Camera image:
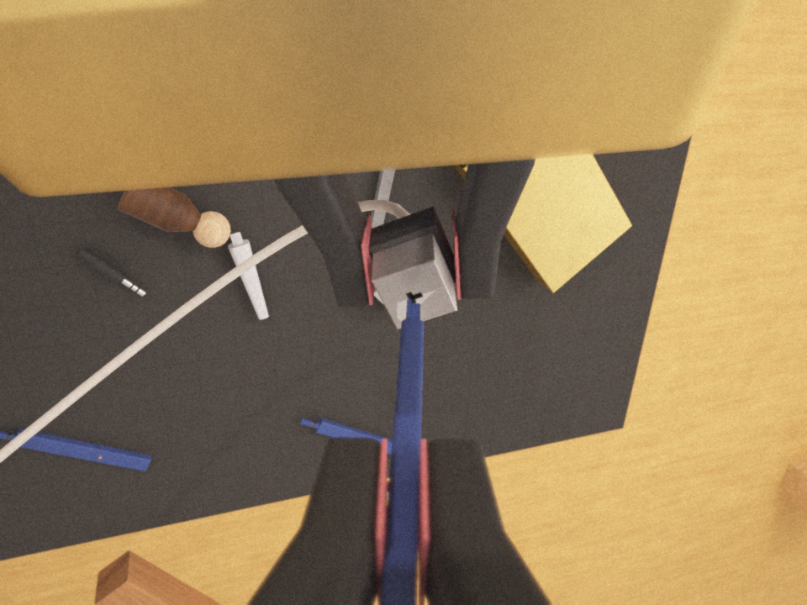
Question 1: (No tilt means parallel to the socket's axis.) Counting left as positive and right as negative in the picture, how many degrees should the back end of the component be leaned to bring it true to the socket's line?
-3°
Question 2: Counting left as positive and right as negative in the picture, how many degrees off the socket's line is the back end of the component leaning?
3°
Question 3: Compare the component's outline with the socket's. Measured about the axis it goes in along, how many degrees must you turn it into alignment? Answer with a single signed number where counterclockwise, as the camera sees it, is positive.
+23 degrees
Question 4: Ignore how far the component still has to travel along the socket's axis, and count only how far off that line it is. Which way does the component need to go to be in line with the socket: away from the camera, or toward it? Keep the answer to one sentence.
It needs to go away from the camera.
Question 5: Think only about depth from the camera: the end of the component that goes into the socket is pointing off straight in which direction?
Away from the camera
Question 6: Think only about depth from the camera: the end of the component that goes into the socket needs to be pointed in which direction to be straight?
Toward the camera
